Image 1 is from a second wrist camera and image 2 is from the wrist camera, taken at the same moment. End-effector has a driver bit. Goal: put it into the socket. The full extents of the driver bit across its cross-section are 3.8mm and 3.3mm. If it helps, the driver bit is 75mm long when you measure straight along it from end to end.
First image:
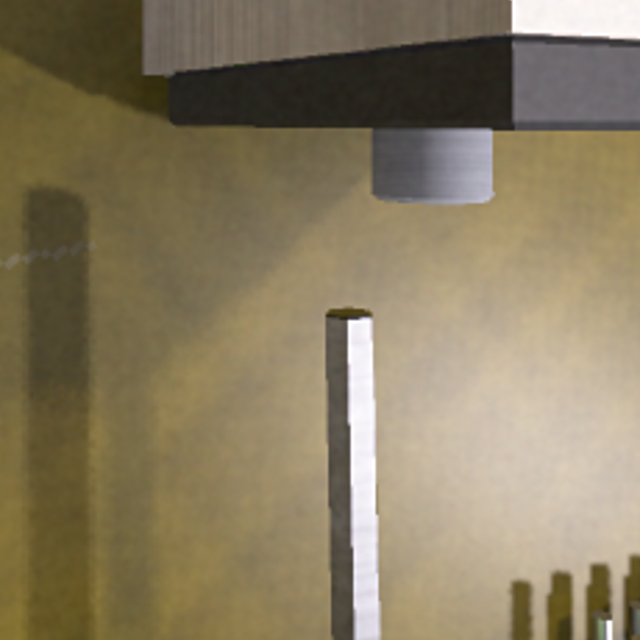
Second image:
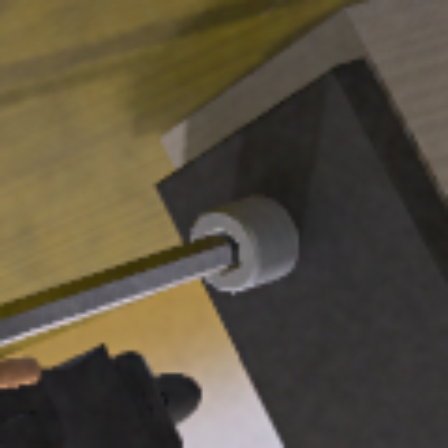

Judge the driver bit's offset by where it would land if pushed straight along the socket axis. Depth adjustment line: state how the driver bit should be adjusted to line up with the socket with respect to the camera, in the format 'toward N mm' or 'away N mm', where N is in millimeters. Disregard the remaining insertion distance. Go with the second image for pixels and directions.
away 8.2 mm
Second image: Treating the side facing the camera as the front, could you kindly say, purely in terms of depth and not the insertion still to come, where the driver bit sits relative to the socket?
In front of it
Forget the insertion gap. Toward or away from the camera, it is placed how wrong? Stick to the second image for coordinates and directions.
Too much toward the camera
